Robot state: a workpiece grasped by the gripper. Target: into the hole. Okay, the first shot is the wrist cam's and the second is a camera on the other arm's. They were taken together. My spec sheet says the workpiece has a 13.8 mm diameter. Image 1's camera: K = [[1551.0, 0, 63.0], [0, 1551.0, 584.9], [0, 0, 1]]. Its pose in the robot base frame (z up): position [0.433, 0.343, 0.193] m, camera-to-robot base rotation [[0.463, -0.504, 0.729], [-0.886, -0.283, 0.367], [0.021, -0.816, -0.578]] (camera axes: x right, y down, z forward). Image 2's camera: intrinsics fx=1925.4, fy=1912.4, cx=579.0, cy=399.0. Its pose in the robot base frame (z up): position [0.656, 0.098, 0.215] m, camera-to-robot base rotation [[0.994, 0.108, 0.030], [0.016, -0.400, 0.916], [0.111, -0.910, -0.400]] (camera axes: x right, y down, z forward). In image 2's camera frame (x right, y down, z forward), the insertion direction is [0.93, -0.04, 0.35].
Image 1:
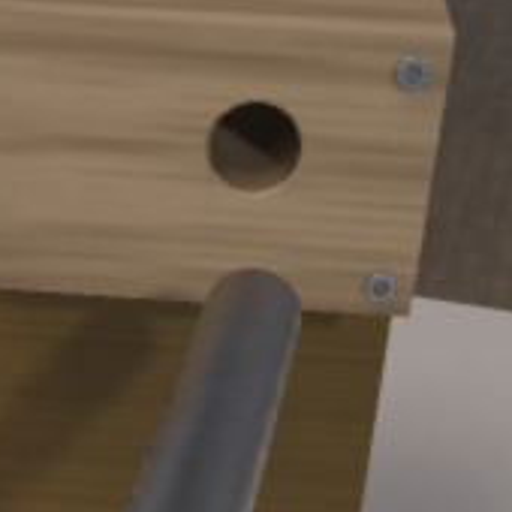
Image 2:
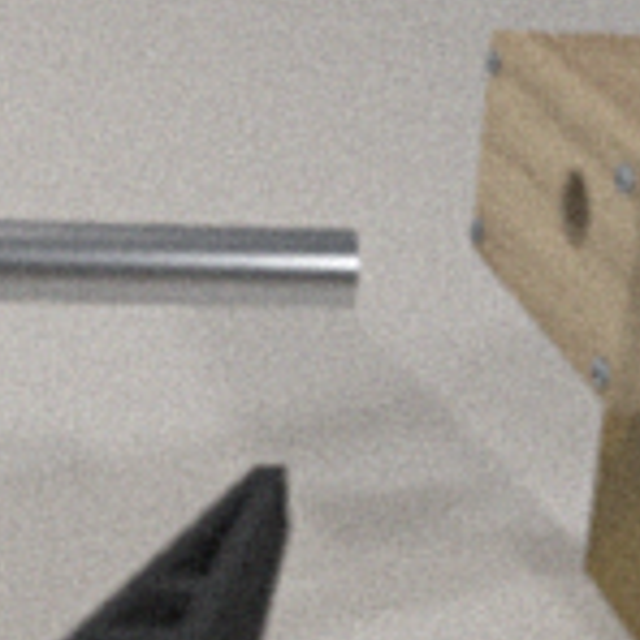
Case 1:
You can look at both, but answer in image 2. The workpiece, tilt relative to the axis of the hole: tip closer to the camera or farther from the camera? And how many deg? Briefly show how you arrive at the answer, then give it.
If it were straight, the workpiece would be seen about 76° from end-on
It's seen about 82° from end-on
Its tail end leans 82 - 76 = 6° farther from the camera, so its tip points closer to the camera
So: Closer, 6 deg
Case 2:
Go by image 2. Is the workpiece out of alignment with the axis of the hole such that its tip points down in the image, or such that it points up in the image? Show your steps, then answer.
Tip at (353, 268)
50 mm back along its center line: (53, 262)
If it were straight, that would be at (55, 273)
The difference has a component of 11.2 px up in the image
At about 6.04 px/mm, that's 11.2 / 6.04 = 1.9 mm
Its tail end leans asin(1.9 / 50) = 2° that way, so its tip points down in the image
So: Down
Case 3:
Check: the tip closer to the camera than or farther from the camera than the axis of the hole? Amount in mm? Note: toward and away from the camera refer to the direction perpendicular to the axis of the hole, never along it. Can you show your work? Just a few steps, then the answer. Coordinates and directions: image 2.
Image 2: tip at (353, 268), hole at (574, 212)
Image 1: tip at (252, 313), hole at (254, 149)
Let g be the gap along the axis, d the offset away from image 2's camera, and s the offset downward in image 2
s ≈ 9.5 mm
In image 2 it looks 38.2 mm out along the axis: 0.94 g + 0.35 d - 0.01 s = 38.2
In image 1 it looks 1.0 mm across the axis (right is positive): -0.95 d + 0.31 s = 1.0
Solving: g = 40.0 mm, d = 2.0 mm
So: Farther, 2.0 mm
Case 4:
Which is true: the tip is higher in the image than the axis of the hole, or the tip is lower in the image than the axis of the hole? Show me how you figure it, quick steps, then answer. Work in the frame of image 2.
Tip at (353, 268), hole at (574, 212)
Gap along the axis ≈ 40.1 mm
Pushed straight in, it lands at (570, 265)
Its miss has a component of 52.9 px down in the image
Scale that way ≈ 5.55 px/mm
Offset = 52.9 / 5.55 = 9.5 mm
So: Lower
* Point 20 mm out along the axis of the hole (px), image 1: (252, 195)
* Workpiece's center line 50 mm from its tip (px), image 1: (194, 495)
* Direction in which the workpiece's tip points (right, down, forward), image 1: [0.23, -0.56, 0.80]
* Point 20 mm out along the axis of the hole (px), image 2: (467, 212)
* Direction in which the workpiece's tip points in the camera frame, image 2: [0.97, 0.00, 0.25]
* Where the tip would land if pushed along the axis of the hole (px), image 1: (257, 207)
